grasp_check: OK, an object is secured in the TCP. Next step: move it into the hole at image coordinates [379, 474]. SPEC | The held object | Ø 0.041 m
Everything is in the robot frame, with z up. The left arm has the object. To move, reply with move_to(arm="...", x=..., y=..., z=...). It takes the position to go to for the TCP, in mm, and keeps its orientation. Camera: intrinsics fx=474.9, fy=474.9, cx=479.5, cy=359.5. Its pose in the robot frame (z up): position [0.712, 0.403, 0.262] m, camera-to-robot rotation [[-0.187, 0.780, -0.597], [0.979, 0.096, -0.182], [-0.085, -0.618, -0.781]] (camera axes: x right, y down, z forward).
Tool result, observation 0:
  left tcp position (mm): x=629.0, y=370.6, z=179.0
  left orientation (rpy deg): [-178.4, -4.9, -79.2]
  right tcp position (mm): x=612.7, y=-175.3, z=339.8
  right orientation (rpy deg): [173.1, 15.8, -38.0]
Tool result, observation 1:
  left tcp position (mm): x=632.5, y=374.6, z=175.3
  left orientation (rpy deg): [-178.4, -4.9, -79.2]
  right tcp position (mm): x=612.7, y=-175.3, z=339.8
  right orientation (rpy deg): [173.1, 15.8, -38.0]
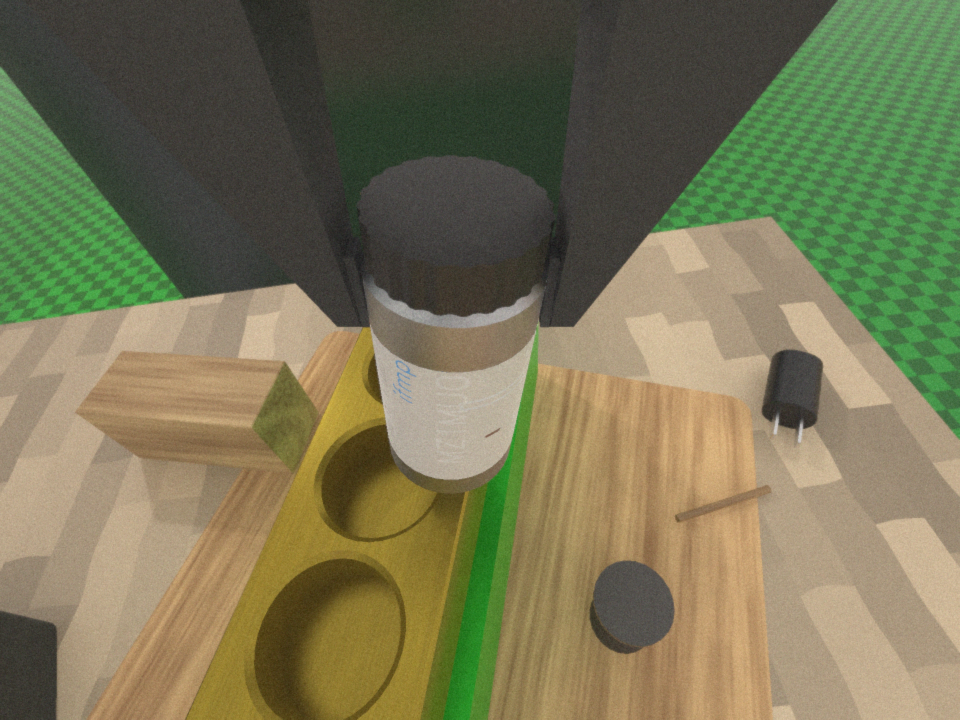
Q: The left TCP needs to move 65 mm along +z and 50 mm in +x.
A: move_to(arm="left", x=682.5, y=374.6, z=240.3)
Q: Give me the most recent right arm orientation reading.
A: [173.1, 15.8, -38.0]
